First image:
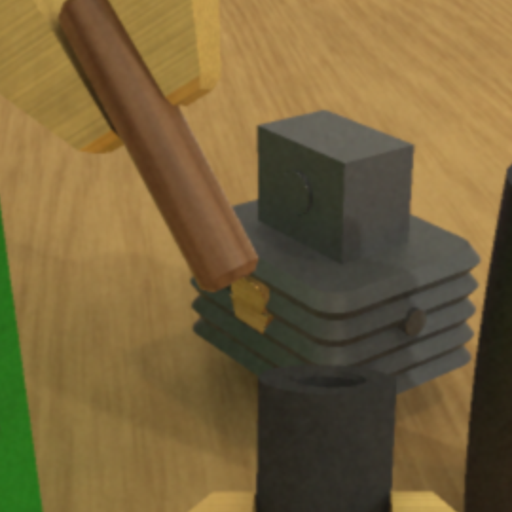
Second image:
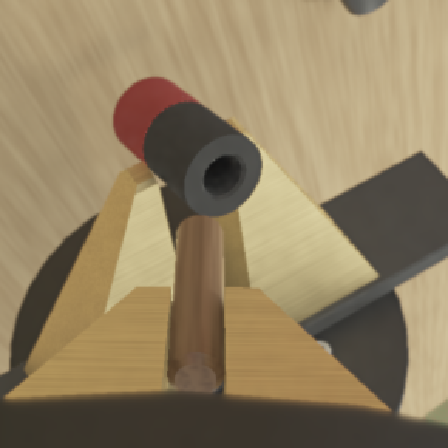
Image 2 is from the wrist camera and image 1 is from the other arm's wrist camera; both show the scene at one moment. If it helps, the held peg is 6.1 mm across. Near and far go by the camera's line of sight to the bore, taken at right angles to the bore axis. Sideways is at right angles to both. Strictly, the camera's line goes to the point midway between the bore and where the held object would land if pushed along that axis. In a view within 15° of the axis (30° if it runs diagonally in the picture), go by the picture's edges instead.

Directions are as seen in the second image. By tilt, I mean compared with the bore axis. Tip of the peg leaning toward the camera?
No
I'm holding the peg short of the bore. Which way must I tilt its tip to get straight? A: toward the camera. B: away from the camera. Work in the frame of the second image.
A
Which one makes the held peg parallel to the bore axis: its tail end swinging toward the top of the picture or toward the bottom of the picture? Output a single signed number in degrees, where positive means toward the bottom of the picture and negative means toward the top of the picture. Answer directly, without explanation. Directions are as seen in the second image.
-23
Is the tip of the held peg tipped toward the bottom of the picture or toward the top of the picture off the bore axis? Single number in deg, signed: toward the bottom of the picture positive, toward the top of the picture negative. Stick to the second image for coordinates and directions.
-23
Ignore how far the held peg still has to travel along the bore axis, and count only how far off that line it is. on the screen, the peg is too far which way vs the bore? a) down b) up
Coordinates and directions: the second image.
a
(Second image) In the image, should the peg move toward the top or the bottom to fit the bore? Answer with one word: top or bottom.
top
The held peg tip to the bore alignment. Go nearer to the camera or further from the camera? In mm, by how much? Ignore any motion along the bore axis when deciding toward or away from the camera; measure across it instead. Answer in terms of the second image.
further, 4.5 mm
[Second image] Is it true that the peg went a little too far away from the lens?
No
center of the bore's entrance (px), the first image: (327, 378)
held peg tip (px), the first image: (233, 281)
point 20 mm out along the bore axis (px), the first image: (334, 161)
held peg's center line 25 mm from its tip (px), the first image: (104, 36)
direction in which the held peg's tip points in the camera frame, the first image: [0.46, 0.88, 0.07]
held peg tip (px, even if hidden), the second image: (200, 231)
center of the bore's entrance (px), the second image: (224, 176)
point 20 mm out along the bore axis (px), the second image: (304, 243)
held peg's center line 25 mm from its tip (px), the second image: (196, 355)
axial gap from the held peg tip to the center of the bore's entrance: 8.8 mm
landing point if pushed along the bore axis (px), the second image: (169, 202)
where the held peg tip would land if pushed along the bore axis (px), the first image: (232, 374)
